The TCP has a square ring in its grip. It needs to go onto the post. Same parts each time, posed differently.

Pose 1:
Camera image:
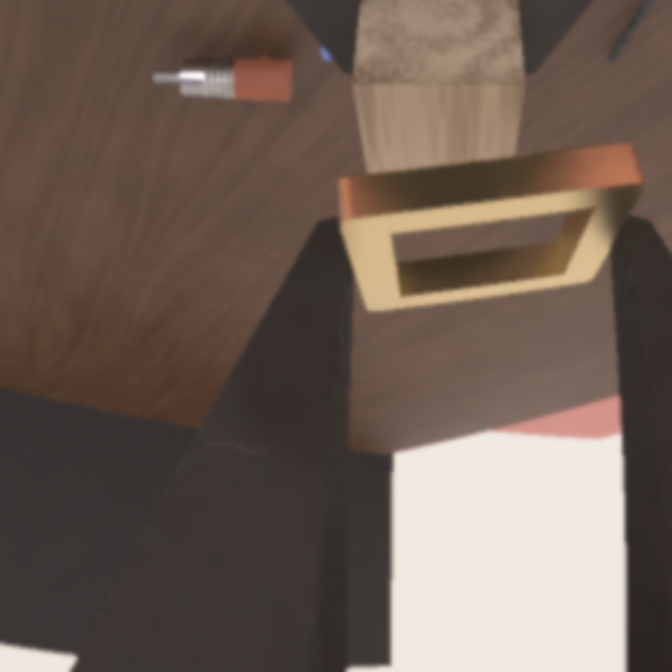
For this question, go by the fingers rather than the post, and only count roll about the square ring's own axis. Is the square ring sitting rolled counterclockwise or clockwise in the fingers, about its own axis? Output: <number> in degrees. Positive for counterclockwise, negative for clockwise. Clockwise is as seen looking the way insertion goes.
0

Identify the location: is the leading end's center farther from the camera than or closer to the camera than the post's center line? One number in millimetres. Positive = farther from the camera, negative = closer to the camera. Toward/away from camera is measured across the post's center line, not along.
-3.3

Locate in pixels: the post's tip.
(439, 133)

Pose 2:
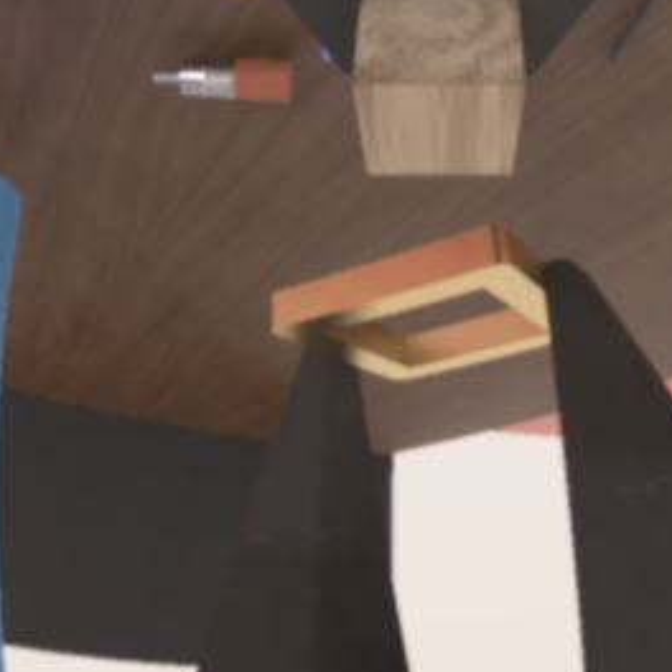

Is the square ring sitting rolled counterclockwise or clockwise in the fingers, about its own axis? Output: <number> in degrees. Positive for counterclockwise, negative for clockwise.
-4

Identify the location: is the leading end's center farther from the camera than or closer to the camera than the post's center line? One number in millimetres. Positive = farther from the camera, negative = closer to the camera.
7.2

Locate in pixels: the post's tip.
(439, 133)

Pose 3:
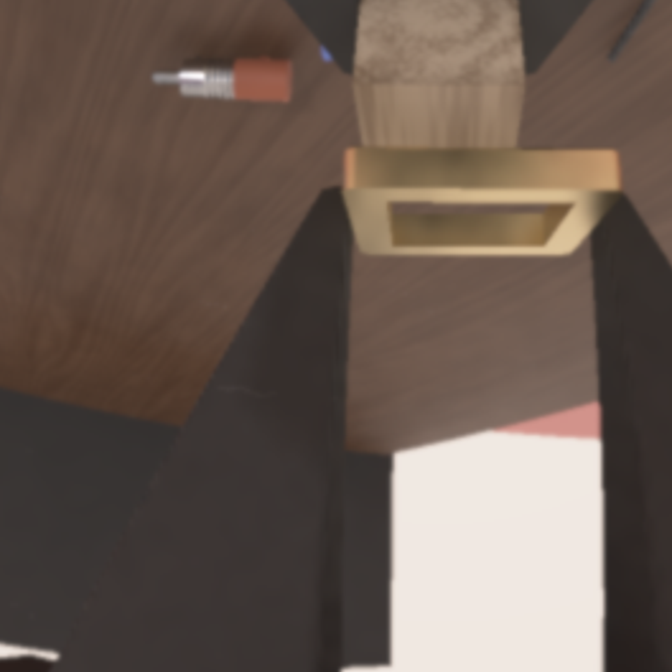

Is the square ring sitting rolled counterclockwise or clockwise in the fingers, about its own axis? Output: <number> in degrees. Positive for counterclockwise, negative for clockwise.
0

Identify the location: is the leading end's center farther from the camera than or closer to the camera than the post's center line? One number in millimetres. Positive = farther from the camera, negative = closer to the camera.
1.3

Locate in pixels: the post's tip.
(439, 133)

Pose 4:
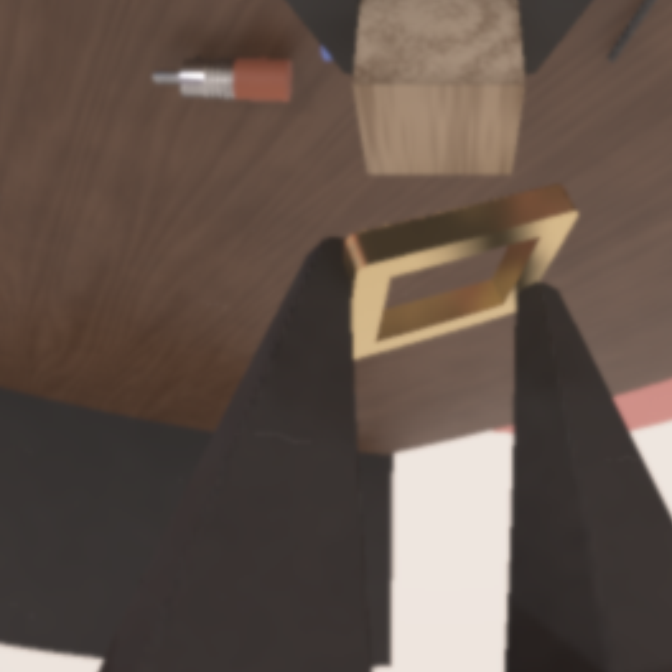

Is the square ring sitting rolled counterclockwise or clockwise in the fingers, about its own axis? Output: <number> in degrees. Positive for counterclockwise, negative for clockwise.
22

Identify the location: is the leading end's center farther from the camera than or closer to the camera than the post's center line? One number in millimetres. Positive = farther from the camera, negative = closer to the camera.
15.4

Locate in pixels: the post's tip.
(439, 133)

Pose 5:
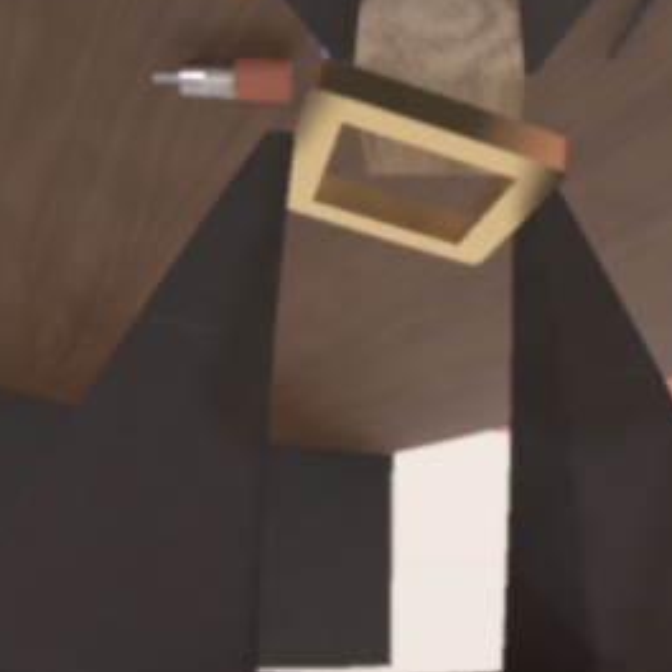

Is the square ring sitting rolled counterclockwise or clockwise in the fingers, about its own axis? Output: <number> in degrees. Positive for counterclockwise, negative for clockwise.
0

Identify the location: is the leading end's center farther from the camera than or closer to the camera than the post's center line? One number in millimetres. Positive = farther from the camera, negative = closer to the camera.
0.4

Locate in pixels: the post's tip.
(439, 133)

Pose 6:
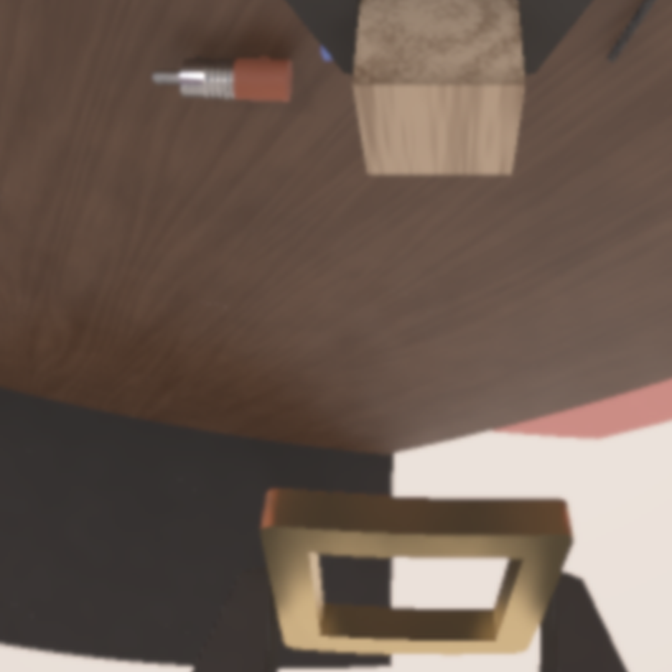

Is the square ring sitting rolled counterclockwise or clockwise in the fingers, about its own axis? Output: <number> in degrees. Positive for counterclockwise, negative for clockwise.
0

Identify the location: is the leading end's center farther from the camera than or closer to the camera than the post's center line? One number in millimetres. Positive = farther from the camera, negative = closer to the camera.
7.9

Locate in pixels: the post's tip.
(439, 133)

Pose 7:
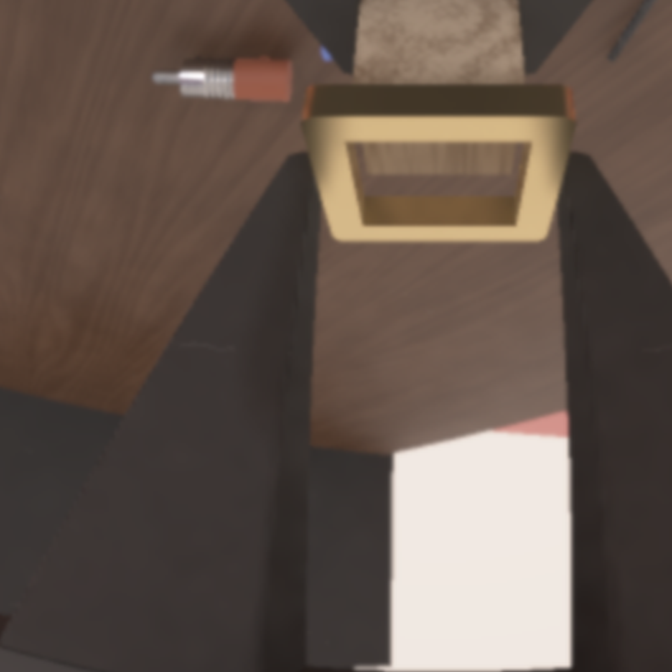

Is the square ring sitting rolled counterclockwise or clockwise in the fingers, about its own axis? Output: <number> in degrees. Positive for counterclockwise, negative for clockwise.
0

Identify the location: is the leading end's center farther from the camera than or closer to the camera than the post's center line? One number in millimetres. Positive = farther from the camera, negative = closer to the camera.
0.0

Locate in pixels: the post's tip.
(439, 133)
